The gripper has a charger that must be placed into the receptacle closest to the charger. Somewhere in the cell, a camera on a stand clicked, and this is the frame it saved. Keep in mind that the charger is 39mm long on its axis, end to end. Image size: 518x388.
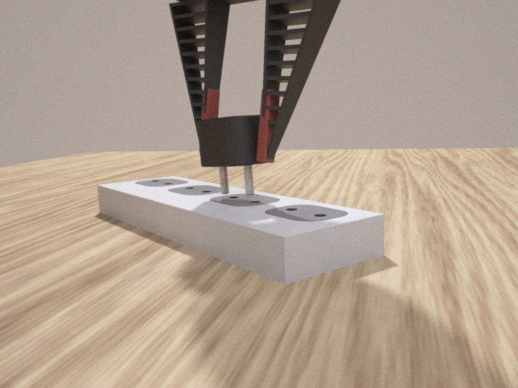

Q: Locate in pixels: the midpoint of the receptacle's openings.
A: [244, 199]
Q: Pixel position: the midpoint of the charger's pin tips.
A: [237, 194]
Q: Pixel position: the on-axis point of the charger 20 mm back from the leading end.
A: [234, 155]
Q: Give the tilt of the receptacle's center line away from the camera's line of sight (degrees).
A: 80
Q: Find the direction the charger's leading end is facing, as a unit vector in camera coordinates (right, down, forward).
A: [0.08, 0.99, 0.11]
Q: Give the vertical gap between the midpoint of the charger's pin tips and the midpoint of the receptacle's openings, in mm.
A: 3.3
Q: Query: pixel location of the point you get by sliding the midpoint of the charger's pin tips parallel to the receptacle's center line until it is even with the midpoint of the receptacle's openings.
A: [237, 200]
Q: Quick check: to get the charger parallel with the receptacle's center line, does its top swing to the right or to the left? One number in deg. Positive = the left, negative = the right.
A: -2
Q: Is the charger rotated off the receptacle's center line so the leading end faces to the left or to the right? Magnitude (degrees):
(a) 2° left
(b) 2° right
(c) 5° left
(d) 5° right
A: b
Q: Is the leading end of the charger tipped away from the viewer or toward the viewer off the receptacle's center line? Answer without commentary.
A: toward
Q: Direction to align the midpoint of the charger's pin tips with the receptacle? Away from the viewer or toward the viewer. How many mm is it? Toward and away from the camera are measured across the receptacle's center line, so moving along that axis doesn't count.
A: Unclear from this view: somewhere between 8.0 mm toward and 5.0 mm away. A closer look or another angle would help.
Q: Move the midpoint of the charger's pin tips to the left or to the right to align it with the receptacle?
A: right
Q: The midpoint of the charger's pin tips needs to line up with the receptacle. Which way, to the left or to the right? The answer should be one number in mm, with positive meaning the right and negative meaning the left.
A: 3.5
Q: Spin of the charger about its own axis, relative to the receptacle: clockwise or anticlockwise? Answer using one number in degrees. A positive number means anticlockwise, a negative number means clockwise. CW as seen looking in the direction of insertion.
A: 8
